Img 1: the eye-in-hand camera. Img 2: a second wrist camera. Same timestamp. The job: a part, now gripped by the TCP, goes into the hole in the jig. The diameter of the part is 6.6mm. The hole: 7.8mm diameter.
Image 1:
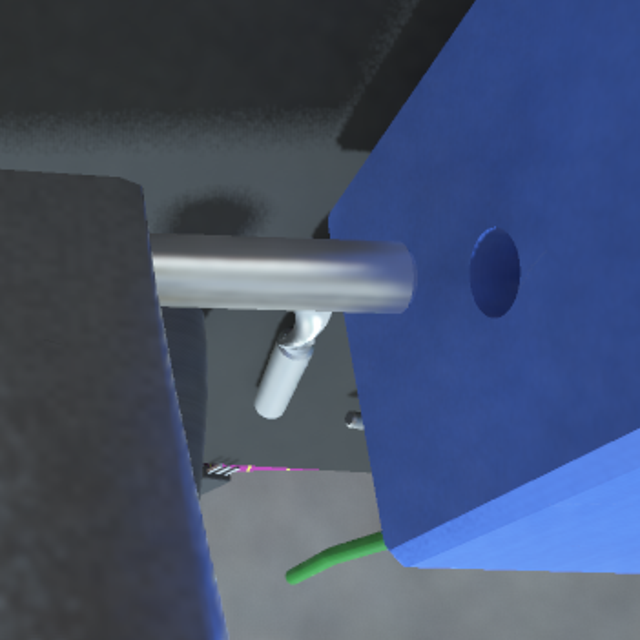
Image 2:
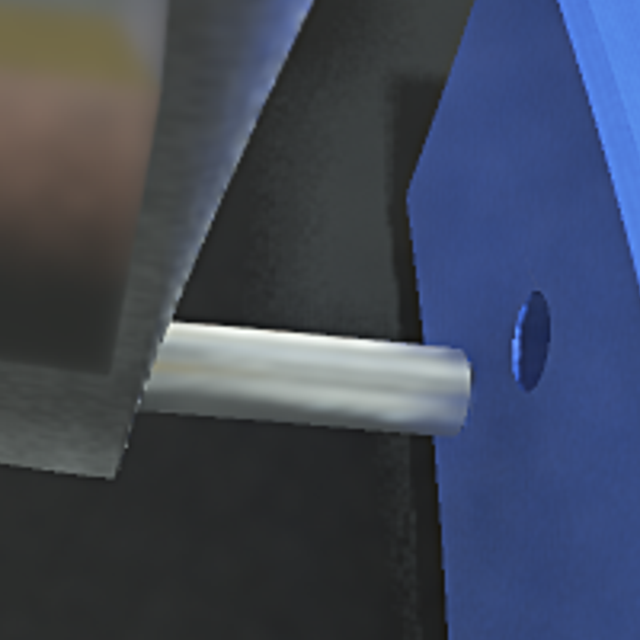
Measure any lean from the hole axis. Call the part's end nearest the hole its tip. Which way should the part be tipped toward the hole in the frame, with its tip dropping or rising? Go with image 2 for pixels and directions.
dropping
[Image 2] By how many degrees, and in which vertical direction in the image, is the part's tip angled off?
2° up
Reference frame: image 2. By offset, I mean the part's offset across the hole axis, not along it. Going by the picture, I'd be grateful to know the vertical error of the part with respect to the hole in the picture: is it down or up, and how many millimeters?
Down, 4.6 mm
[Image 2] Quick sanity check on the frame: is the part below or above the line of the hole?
Below
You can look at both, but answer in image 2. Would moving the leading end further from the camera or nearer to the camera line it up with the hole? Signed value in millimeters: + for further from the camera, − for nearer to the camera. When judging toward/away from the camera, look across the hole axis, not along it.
1.7
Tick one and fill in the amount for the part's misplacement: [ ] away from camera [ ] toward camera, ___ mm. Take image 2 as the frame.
Toward camera, 1.7 mm
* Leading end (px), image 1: (404, 277)
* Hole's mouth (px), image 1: (493, 272)
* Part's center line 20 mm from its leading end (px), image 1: (185, 270)
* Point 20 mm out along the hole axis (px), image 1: (265, 261)
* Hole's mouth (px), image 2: (531, 341)
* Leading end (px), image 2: (463, 394)
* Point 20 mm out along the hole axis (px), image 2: (278, 308)
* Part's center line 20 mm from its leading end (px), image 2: (200, 369)
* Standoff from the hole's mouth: 5.6 mm
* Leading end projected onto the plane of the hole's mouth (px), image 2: (531, 403)
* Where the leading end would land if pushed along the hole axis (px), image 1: (464, 280)
